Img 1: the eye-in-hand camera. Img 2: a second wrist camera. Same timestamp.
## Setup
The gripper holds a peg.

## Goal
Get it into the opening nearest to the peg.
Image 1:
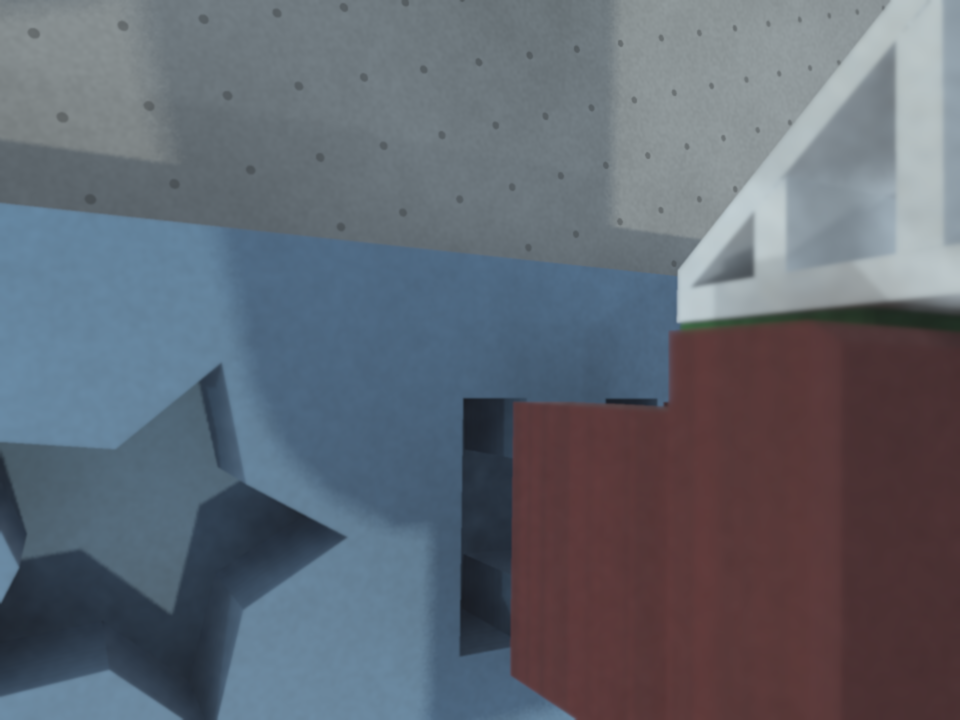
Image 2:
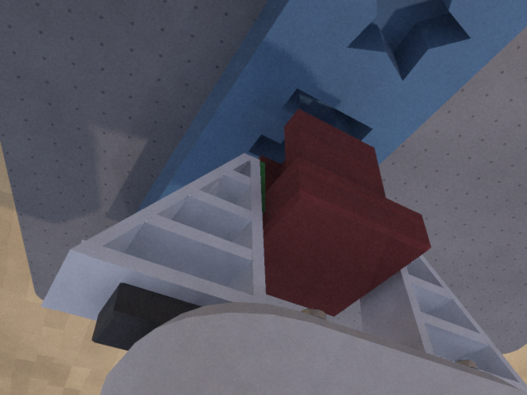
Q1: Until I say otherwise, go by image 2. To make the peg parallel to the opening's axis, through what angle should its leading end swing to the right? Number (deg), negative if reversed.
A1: 0.0
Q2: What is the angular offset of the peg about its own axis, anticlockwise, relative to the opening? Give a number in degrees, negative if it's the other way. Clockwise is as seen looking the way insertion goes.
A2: 0.0
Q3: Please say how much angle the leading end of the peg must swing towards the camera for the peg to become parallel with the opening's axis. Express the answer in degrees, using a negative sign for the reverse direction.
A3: -0.1
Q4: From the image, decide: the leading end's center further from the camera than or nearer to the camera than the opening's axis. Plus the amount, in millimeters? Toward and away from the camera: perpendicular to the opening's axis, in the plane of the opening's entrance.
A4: Nearer, 0.5 mm
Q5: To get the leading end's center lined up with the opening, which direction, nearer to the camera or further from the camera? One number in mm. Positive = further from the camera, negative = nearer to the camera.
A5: 0.5
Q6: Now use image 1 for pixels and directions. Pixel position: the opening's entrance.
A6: (566, 517)
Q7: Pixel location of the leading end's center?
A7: (618, 526)
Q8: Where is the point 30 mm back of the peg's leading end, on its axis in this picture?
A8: (907, 605)
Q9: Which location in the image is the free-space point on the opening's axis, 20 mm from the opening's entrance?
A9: (698, 553)
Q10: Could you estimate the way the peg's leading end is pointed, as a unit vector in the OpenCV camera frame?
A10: [-0.48, 0.02, 0.87]
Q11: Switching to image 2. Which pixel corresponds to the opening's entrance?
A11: (309, 140)
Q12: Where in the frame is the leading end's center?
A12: (310, 159)
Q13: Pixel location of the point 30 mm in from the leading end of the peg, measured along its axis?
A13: (317, 242)
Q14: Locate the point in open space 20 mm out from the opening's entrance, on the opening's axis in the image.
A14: (313, 188)
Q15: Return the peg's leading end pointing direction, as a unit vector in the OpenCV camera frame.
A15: [0.01, -0.73, 0.69]
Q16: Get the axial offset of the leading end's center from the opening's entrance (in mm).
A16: 8.7 mm
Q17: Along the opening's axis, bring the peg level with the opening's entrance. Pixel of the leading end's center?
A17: (308, 139)
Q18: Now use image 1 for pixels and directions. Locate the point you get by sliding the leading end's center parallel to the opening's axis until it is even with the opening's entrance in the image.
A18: (568, 513)
